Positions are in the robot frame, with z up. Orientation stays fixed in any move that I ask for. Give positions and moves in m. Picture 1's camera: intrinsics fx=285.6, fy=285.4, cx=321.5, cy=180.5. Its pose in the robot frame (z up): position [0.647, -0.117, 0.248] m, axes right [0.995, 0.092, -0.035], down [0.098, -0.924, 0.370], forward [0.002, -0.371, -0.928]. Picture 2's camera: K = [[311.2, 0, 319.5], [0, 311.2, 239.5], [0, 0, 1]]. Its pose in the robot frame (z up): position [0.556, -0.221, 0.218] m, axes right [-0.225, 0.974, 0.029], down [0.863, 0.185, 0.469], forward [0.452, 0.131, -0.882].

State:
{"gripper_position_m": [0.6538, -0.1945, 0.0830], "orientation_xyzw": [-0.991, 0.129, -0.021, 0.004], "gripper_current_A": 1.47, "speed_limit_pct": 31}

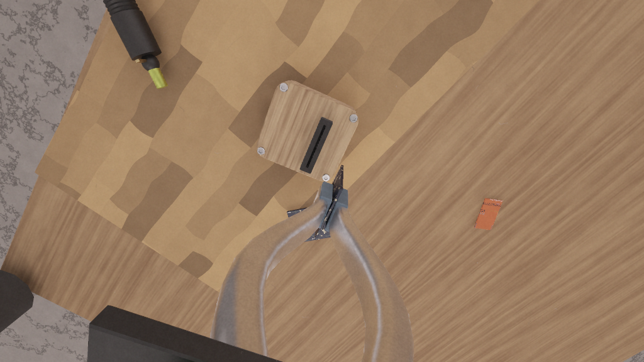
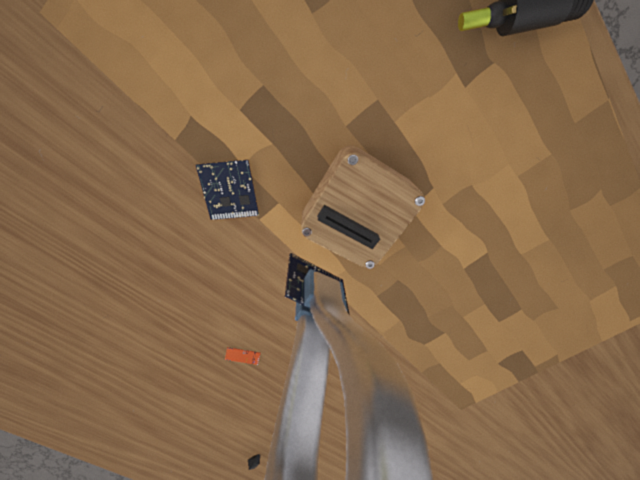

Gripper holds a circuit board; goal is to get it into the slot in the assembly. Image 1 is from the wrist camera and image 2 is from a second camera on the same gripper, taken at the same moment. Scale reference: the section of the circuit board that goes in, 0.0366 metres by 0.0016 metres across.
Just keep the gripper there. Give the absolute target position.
[0.6538, -0.1945, 0.0830]

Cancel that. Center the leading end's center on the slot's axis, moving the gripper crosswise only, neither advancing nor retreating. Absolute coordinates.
[0.6393, -0.1747, 0.0830]
